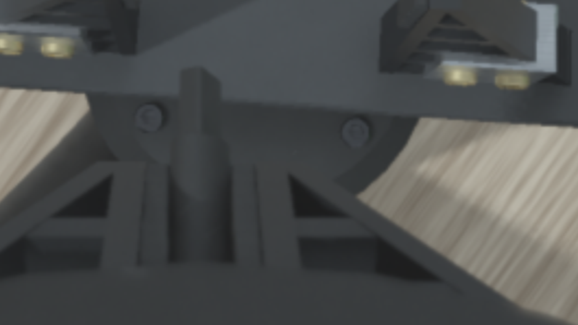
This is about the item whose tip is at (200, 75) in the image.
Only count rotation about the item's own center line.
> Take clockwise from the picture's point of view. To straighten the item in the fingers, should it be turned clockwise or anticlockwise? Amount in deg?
Clockwise, 26.7°
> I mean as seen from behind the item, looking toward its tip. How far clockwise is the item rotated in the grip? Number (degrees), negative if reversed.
-26.7
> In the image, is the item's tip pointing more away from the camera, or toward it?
Away
